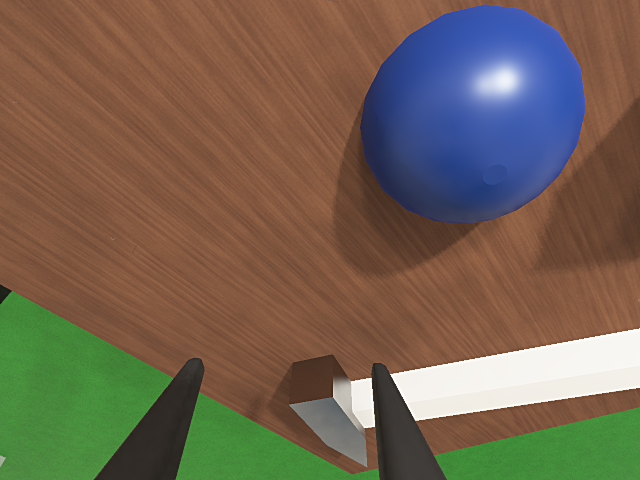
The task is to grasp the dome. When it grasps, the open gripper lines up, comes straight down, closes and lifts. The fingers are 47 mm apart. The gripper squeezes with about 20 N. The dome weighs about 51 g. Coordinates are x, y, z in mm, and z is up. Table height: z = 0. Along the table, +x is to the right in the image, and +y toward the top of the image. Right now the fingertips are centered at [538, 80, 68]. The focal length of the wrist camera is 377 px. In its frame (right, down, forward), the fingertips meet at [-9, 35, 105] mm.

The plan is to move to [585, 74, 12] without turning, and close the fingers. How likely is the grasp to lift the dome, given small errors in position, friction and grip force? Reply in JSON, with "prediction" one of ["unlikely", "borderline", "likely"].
{"prediction": "unlikely"}

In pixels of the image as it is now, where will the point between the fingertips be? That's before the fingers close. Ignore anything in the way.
[418, 251]

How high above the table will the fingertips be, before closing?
12 mm

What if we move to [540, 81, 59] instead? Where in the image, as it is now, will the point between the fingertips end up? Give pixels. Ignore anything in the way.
[298, 337]

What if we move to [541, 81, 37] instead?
[306, 281]

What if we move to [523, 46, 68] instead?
[250, 420]

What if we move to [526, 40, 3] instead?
[281, 289]

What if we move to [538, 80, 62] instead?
[289, 346]

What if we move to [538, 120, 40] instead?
[288, 189]
